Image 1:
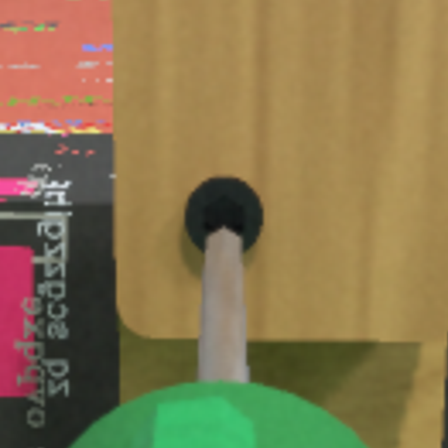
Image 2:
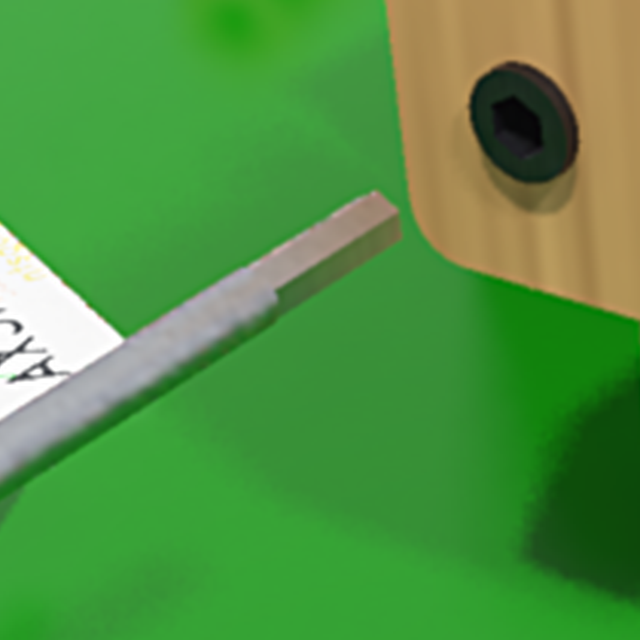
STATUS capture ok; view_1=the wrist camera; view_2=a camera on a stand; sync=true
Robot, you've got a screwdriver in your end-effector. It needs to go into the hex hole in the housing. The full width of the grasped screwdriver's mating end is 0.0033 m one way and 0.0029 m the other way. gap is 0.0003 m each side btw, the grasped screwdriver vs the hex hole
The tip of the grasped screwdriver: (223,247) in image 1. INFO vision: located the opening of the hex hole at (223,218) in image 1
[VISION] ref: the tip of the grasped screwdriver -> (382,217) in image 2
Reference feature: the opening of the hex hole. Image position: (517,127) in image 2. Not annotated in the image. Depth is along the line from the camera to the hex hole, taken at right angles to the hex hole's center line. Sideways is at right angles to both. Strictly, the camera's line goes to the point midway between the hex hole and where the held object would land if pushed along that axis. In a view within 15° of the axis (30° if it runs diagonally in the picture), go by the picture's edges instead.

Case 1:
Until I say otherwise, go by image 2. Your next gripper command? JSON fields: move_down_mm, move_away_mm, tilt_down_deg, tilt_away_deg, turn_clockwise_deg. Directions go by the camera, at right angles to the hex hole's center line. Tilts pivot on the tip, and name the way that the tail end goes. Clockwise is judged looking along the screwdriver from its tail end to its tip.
{"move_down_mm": -0.2, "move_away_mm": -0.1, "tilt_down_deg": 0, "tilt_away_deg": 0, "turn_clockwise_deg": 0}
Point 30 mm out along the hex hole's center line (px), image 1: (222,293)
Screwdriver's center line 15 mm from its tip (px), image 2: (187,340)
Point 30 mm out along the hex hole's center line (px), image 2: (137,368)
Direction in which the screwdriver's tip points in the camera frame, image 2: [0.57, -0.43, 0.71]
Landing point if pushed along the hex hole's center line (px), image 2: (518,130)
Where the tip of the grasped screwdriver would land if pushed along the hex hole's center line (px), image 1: (224,221)

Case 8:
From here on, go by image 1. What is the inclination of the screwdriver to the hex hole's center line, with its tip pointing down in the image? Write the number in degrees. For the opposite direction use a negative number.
0
